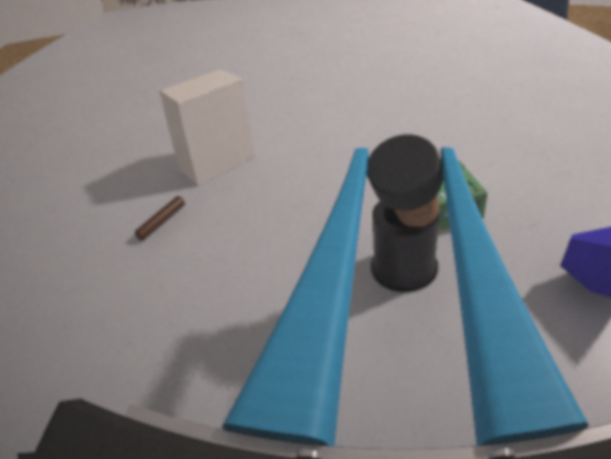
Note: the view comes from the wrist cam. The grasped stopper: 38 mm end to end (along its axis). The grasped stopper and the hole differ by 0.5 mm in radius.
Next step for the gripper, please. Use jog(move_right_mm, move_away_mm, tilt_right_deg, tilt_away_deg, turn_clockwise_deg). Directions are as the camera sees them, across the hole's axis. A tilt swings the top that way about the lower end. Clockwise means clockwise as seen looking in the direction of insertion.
jog(-5.7, 4.0, 11, 22, 0)
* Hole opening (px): (405, 212)
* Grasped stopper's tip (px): (417, 207)
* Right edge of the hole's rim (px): (428, 213)
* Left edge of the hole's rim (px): (382, 212)
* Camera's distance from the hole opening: 20.6 cm
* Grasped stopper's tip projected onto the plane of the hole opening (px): (417, 218)
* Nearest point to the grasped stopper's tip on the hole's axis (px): (406, 201)
